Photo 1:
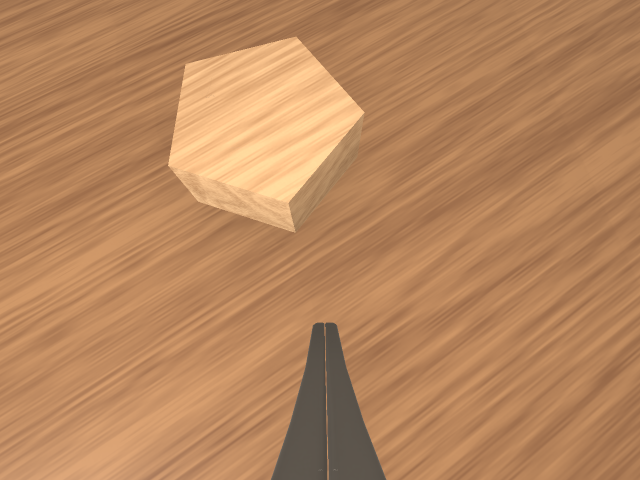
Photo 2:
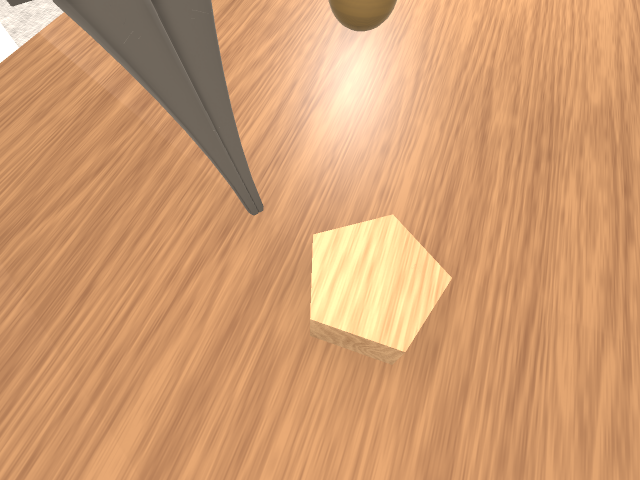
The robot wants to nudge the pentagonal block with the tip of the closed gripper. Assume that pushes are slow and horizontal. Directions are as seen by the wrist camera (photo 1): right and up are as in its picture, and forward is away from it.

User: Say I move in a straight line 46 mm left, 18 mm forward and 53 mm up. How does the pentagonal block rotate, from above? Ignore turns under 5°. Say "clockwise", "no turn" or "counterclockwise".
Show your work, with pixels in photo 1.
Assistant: The push goes from (324, 330) to (187, 159).
In photo 1, it goes mostly up.
The center of mass is at (267, 136). Projected to the push's height, it's at (268, 142).
The push's line passes left of the center of mass.
Pushing up, left of the center of mass, turns it clockwise.
Answer: clockwise
